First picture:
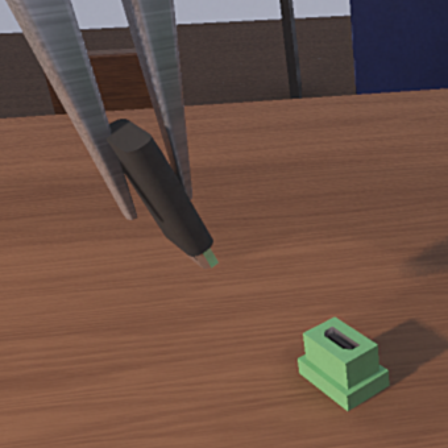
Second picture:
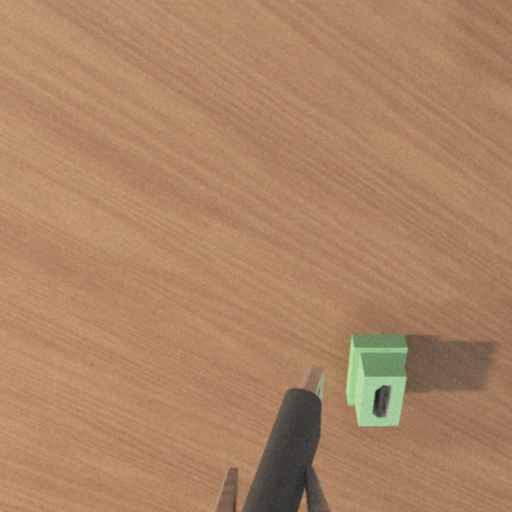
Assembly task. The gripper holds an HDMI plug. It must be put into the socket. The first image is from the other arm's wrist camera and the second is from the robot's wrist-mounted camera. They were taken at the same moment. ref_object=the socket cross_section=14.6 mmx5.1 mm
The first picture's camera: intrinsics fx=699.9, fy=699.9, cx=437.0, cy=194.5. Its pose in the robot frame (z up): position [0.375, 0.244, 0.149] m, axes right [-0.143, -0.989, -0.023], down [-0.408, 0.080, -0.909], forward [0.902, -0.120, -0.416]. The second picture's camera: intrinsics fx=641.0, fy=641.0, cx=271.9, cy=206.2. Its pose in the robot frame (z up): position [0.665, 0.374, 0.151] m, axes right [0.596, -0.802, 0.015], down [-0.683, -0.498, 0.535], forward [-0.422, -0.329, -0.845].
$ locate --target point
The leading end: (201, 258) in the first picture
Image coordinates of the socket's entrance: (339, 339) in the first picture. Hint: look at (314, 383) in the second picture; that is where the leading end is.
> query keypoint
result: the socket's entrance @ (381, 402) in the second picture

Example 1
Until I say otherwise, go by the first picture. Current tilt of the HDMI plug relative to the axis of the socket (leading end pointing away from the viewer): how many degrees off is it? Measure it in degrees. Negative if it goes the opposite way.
15
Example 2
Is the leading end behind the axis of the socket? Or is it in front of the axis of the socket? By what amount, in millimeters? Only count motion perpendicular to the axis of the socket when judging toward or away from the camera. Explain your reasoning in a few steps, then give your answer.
The first picture: leading end at (201, 258), socket at (339, 339)
The second picture: leading end at (314, 383), socket at (381, 402)
Let g be the gap along the axis, d the offset away from the first picture's camera, and s the offset to the right in the first picture
s ≈ -38.4 mm
In the first picture it looks 30.3 mm out along the axis: 0.81 g + 0.58 d + 0.06 s = 30.3
In the second picture it looks -6.9 mm out along the axis: 0.77 g - 0.48 d + 0.42 s = -6.9
Solving: g = 25.1 mm, d = 21.1 mm
Final answer: 21.1 mm behind
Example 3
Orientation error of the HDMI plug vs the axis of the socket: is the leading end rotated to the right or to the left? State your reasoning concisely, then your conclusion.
Leading end at (201, 258)
30 mm back along its center line: (158, 188)
If it were straight, that would be at (184, 170)
The difference has a component of 26.2 px to the left
At about 3.64 px/mm, that's 26.2 / 3.64 = 7.2 mm
Its back end leans asin(7.2 / 30) = 14° that way, so its leading end points to the right
Final answer: Right
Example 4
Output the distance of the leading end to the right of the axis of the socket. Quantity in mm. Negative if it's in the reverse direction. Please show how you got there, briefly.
Leading end at (201, 258), socket at (339, 339)
Gap along the axis ≈ 25.3 mm
Pushed straight in, it lands at (213, 325)
Its miss has a component of 122.7 px to the left
Scale that way ≈ 3.19 px/mm
Offset = 122.7 / 3.19 = 38.5 mm
Final answer: -38.5
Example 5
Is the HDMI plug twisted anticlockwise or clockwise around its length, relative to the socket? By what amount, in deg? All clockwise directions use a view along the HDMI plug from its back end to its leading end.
1° anticlockwise
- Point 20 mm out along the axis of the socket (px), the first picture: (334, 285)
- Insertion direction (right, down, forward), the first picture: [0.02, 0.91, 0.42]
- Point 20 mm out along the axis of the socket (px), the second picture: (393, 458)
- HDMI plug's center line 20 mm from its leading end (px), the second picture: (290, 455)
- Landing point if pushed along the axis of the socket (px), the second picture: (307, 313)
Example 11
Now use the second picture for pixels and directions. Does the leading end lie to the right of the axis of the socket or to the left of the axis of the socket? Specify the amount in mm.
17.4 mm left
